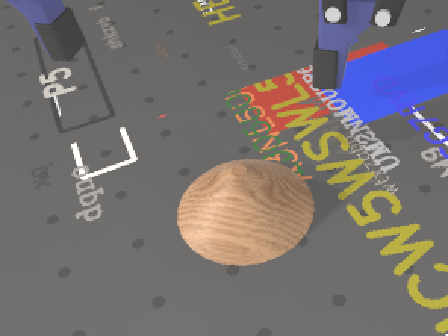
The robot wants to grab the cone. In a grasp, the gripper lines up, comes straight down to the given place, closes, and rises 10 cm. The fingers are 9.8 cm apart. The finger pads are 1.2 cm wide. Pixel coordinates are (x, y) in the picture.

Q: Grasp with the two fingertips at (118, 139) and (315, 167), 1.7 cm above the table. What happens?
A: A finger catches its edge, and pushes it aside.
